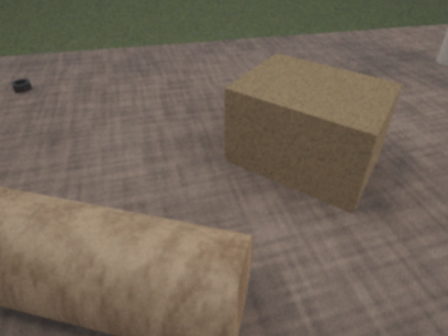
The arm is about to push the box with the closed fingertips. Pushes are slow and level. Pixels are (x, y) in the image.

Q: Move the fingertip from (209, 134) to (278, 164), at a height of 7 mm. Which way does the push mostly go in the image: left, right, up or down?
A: right

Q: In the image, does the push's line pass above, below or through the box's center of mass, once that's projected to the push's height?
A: Below it

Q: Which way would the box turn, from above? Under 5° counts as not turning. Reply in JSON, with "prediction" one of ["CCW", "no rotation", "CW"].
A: {"prediction": "CCW"}
